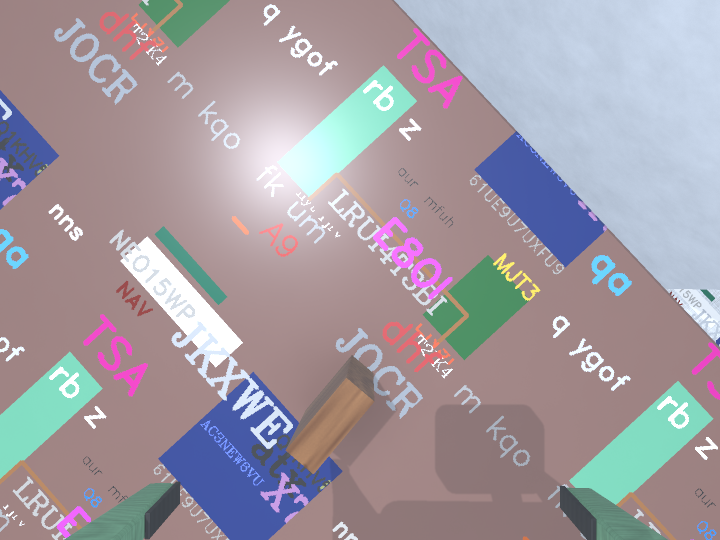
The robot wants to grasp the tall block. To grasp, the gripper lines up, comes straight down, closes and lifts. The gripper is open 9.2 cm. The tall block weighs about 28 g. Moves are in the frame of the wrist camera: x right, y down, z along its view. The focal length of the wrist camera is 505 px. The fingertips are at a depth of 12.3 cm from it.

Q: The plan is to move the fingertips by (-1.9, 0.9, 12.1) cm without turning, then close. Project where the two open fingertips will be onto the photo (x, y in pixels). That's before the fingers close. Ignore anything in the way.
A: (230, 401) and (421, 403)

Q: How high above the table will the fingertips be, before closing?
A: 4.9 cm

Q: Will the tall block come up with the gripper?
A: Yes
